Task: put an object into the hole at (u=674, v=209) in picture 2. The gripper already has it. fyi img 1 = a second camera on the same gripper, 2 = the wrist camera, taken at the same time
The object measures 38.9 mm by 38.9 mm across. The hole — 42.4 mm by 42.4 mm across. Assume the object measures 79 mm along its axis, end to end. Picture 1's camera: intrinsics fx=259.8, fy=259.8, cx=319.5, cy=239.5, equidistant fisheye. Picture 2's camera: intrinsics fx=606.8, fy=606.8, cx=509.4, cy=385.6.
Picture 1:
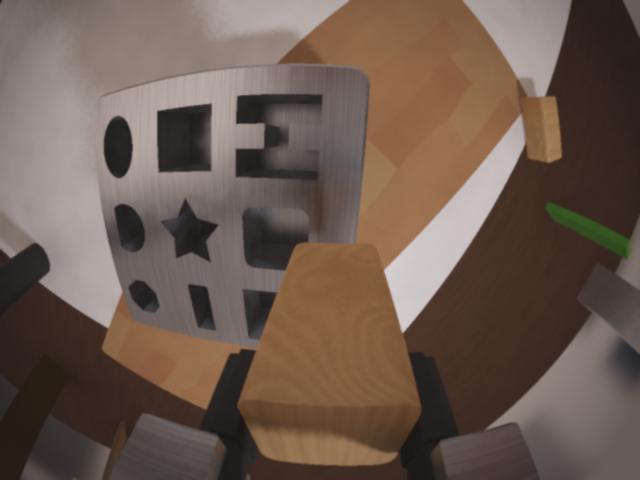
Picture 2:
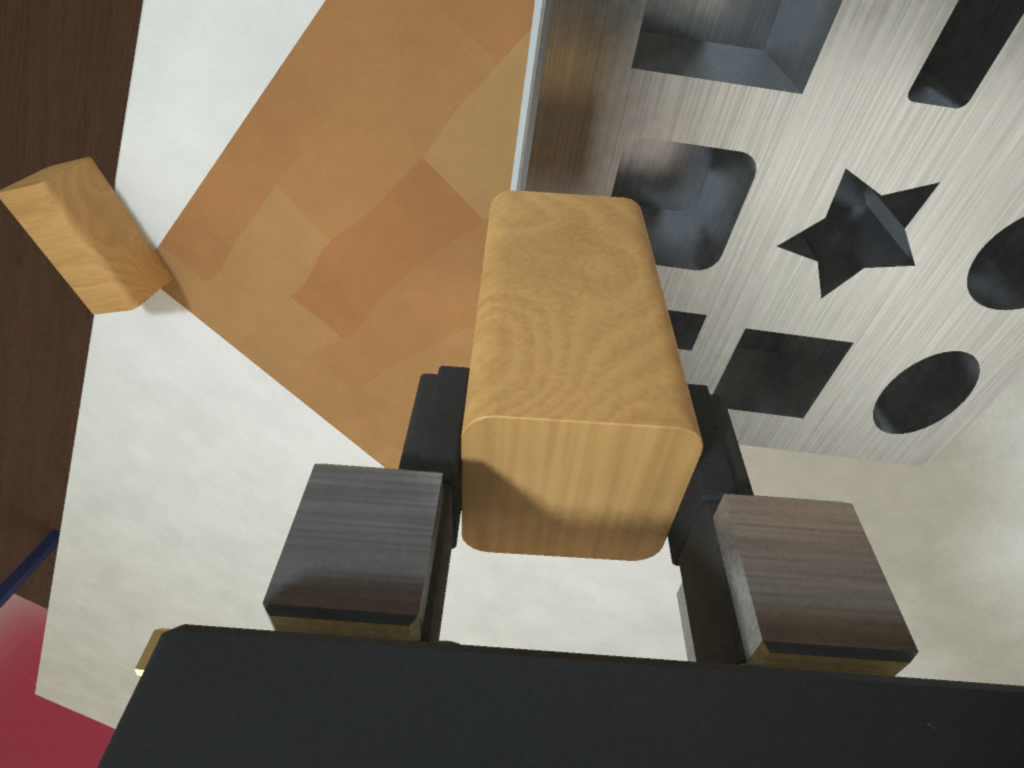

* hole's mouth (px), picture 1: (274, 240)
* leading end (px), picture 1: (335, 280)
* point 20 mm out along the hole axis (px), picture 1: (267, 253)
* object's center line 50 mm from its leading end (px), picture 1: (332, 361)
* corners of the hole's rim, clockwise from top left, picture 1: (241, 206), (309, 209), (307, 272), (245, 266)
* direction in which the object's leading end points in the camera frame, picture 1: [0.07, -0.38, 0.92]
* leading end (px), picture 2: (559, 261)
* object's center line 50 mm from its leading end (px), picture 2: (566, 387)
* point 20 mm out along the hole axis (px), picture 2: (683, 240)
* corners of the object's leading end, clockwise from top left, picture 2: (490, 188), (646, 198), (618, 323), (486, 314)
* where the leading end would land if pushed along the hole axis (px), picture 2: (558, 191)
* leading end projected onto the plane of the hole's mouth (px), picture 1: (335, 245)
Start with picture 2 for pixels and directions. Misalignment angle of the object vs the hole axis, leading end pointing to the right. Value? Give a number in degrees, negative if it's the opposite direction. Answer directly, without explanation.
-1
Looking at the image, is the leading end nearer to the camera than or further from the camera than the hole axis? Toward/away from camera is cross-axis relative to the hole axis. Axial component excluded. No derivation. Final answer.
nearer
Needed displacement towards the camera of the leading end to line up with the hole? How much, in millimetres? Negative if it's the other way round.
-15.1
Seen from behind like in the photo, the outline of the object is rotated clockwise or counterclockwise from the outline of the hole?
counterclockwise
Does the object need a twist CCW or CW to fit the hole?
It needs a 4° twist CW.
